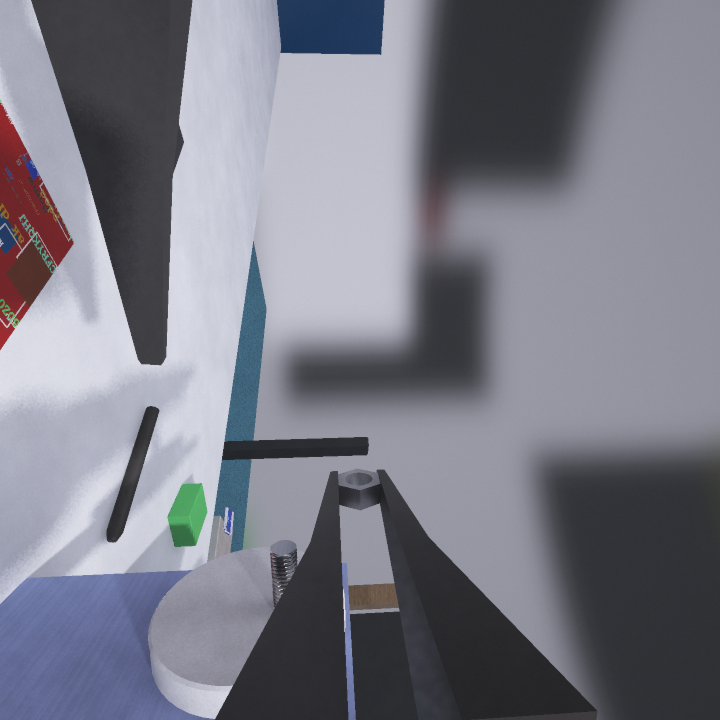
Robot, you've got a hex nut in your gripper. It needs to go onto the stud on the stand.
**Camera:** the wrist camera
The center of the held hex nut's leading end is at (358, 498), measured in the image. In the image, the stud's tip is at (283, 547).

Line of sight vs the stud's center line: 56 degrees
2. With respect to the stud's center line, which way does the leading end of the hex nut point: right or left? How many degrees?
0 degrees
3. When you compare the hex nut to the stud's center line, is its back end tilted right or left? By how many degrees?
0 degrees
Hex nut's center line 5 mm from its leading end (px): (358, 484)
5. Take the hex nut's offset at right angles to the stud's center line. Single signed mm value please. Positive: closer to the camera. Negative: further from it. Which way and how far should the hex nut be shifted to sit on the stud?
10
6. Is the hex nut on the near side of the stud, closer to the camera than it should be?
No
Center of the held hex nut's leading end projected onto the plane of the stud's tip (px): (359, 523)
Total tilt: 0 degrees
